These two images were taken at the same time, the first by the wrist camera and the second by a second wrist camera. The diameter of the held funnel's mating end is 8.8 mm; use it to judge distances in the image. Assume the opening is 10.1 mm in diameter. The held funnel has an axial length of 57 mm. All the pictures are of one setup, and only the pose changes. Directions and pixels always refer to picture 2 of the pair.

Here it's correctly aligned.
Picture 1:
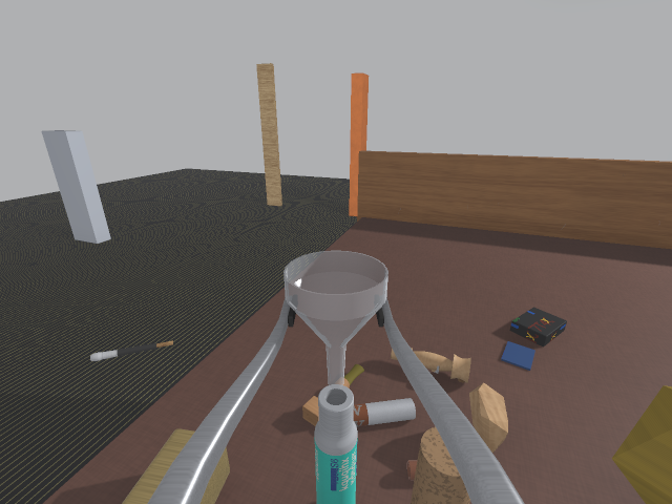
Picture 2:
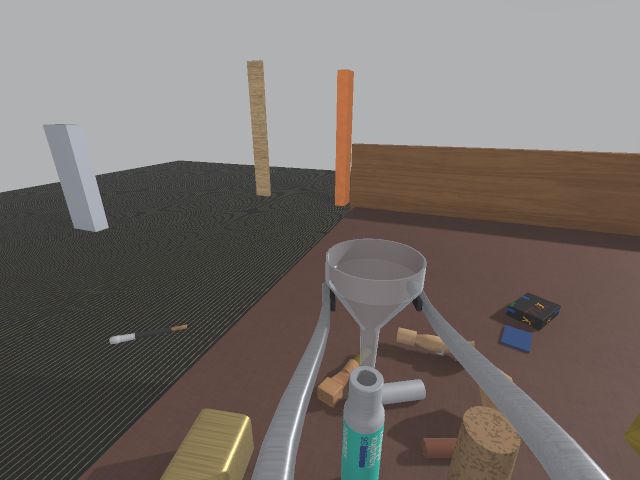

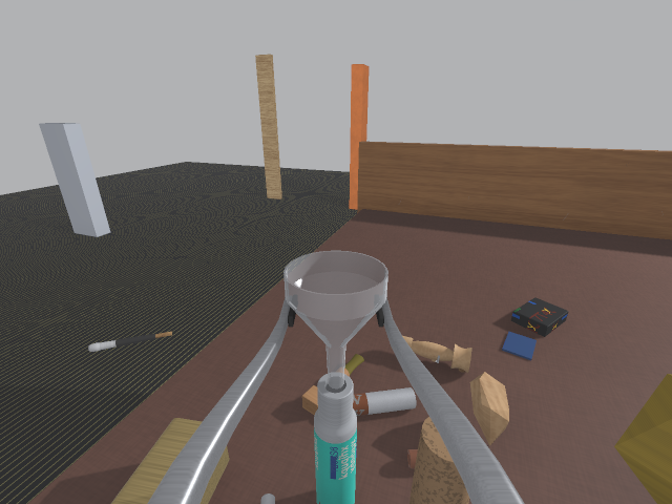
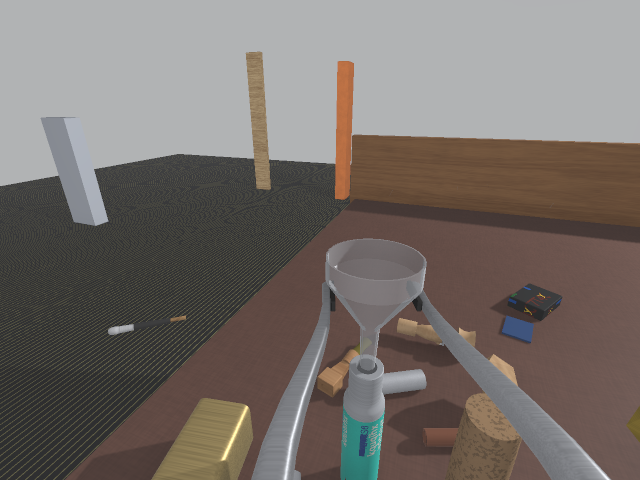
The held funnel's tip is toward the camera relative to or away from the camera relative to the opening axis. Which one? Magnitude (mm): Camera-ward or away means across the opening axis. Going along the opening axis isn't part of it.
toward, 0.1 mm

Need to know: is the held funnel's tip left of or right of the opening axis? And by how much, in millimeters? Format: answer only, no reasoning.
right, 0.3 mm
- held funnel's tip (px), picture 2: [367, 364]
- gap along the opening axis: 1.0 mm
